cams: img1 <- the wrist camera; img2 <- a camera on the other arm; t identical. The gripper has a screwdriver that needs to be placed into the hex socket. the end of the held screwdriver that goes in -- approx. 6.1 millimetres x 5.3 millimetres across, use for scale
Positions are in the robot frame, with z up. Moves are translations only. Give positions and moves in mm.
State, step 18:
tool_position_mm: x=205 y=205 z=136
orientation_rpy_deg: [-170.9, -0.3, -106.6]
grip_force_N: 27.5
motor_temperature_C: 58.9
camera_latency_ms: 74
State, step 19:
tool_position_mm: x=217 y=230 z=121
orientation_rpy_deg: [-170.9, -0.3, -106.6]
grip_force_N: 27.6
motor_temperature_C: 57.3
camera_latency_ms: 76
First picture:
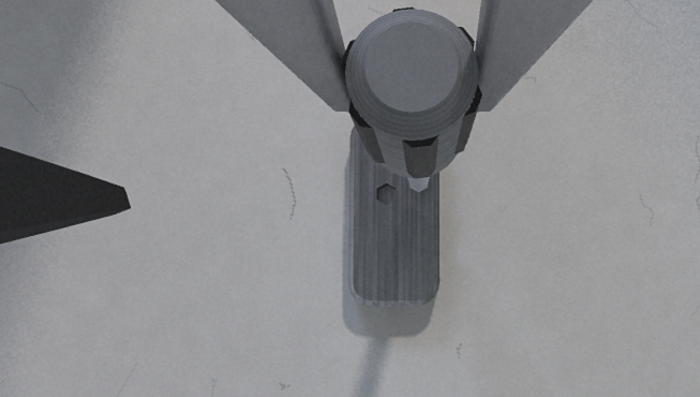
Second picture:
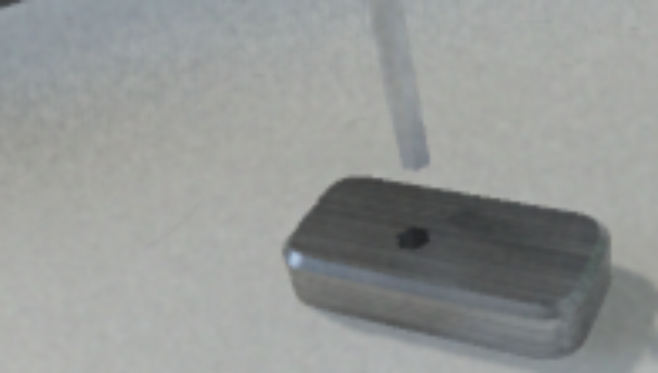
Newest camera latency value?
76 ms
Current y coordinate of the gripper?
230
